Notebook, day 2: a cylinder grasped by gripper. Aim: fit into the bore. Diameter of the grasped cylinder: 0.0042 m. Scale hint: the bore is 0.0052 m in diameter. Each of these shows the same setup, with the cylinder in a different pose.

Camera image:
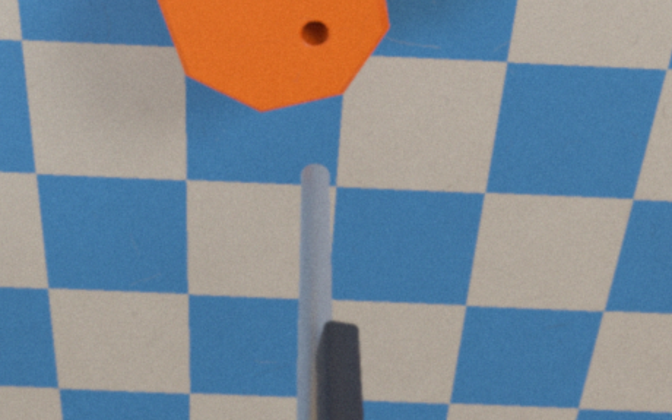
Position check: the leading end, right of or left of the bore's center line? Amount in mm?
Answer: 0.0 mm
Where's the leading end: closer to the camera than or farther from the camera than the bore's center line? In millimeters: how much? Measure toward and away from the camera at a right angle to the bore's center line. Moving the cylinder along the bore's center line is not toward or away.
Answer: 0.0 mm
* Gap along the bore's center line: 45.3 mm

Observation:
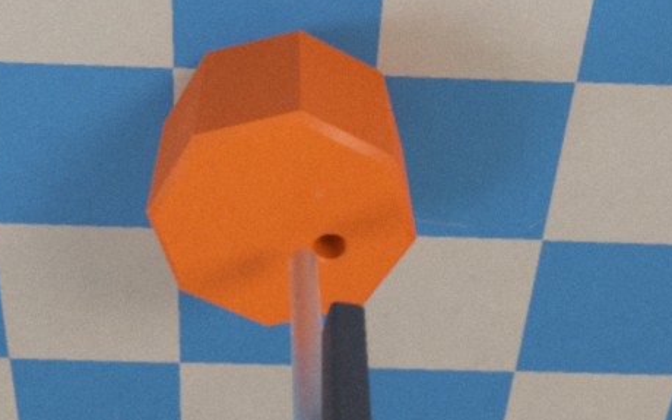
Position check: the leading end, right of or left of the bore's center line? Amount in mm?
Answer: Left, 4.3 mm
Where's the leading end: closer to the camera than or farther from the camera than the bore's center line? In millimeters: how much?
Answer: Closer, 2.4 mm
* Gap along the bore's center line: 5.8 mm

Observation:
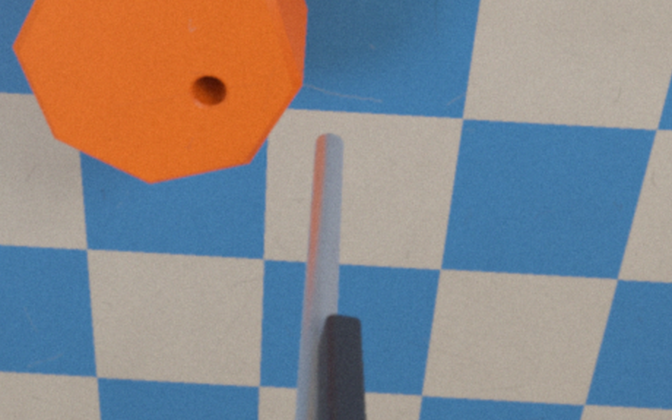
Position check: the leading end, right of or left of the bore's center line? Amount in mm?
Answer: Right, 18.4 mm
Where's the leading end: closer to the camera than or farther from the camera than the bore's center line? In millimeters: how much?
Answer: Farther, 1.9 mm
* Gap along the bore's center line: 7.4 mm

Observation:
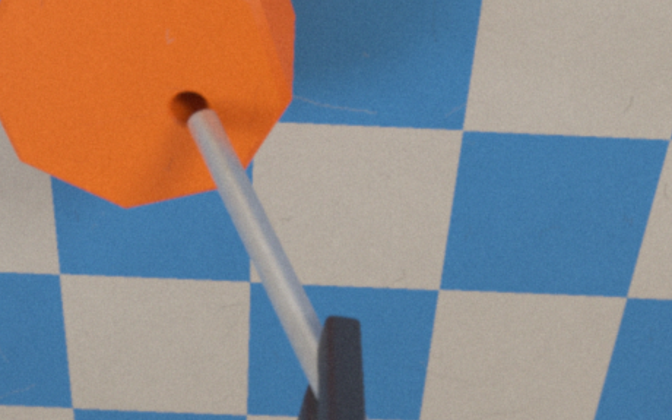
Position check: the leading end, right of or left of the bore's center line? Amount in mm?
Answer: Right, 2.0 mm
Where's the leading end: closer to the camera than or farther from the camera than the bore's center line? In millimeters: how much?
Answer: Farther, 0.5 mm
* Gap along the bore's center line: 1.3 mm

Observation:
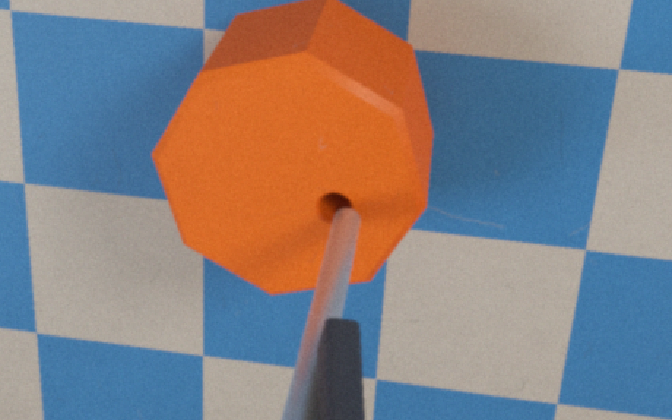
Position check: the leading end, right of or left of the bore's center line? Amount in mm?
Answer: Right, 2.2 mm
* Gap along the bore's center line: 2.5 mm
